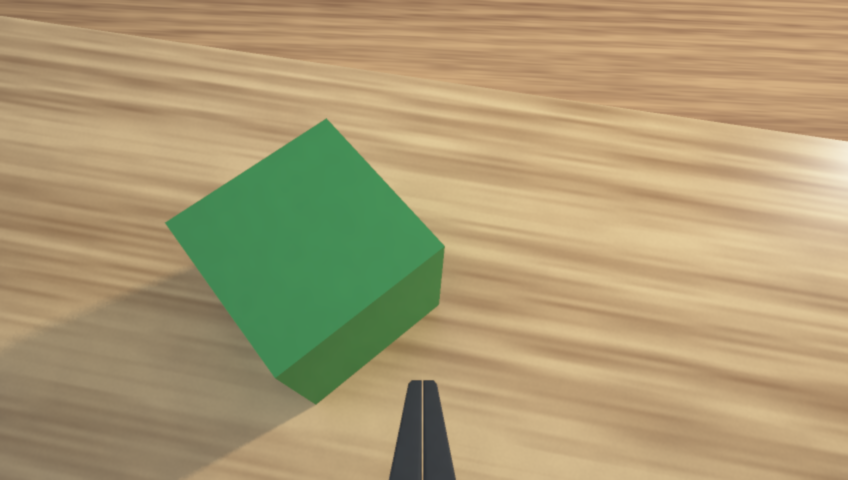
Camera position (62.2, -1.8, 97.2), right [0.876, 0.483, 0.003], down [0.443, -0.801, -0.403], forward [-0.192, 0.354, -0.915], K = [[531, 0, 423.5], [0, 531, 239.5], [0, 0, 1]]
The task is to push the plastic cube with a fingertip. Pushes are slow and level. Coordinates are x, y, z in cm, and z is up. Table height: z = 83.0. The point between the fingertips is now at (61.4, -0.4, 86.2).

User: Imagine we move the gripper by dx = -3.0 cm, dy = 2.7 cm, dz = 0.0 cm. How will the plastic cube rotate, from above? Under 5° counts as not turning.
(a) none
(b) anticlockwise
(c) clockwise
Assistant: b

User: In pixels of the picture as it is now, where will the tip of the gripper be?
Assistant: (366, 216)

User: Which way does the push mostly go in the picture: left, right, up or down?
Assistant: up

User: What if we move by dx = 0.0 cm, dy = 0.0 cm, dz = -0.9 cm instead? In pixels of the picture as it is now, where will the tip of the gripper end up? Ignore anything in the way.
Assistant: (422, 392)

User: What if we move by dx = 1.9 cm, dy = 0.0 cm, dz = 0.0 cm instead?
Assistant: (508, 434)

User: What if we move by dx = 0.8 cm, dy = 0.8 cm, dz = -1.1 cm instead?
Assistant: (471, 376)
